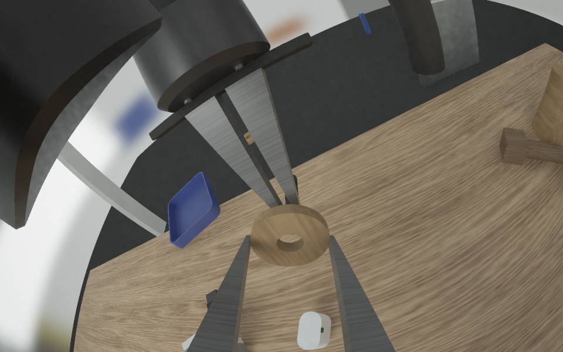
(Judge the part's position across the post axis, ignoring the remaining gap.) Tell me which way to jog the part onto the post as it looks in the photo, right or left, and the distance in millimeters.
Right, 2 millimeters
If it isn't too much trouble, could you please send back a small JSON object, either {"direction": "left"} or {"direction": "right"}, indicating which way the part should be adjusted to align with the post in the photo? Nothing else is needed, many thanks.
{"direction": "right"}
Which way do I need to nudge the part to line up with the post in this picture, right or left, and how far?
Right, 2 mm
